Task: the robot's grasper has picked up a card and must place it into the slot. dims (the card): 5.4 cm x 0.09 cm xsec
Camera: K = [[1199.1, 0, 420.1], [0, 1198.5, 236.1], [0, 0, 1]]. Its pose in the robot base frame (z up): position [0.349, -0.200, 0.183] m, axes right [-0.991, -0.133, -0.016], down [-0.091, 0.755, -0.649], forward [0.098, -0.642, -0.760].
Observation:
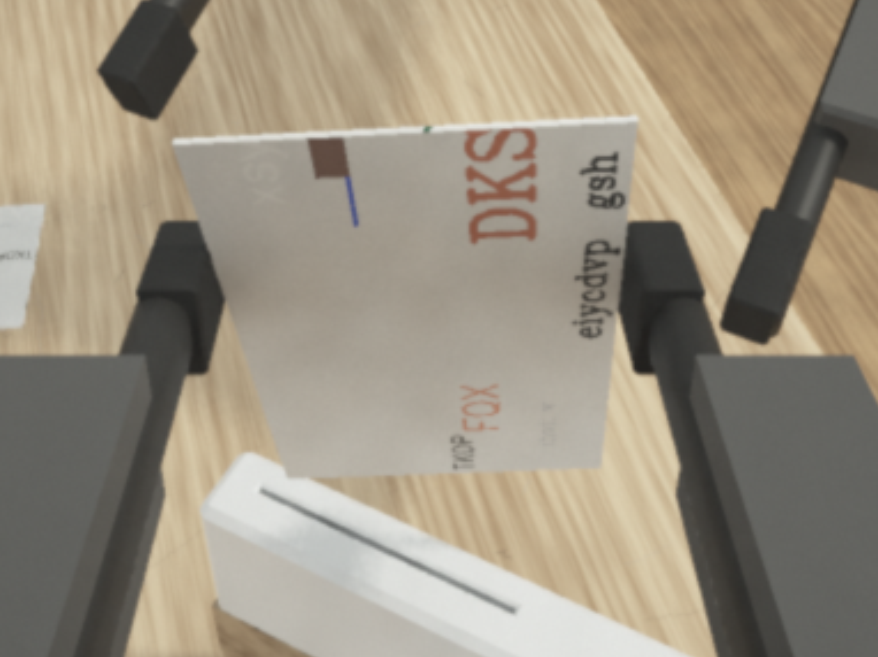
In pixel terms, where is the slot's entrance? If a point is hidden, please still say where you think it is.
[382, 546]

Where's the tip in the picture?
[443, 471]

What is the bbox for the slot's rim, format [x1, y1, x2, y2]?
[261, 487, 512, 610]

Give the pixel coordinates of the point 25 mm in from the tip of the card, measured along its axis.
[434, 397]

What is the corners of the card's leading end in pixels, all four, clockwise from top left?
[295, 474], [592, 464], [592, 468], [295, 479]

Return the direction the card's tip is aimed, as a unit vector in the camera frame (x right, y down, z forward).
[0.07, 0.61, 0.79]

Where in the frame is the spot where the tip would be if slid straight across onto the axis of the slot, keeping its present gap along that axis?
[382, 469]

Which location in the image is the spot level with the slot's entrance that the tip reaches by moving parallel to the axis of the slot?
[438, 548]

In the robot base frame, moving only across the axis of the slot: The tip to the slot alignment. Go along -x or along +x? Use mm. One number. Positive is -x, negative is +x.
-10

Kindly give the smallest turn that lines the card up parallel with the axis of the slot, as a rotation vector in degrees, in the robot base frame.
[7, -4, 0]

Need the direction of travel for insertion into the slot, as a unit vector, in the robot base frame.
[0.03, 0.08, -1.00]

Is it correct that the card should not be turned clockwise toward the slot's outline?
No

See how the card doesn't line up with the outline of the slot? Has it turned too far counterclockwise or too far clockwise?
counterclockwise

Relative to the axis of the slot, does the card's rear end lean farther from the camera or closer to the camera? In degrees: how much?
7° closer

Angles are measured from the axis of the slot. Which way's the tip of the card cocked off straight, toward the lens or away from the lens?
Away

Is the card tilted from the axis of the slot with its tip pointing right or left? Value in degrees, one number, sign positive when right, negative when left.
+5
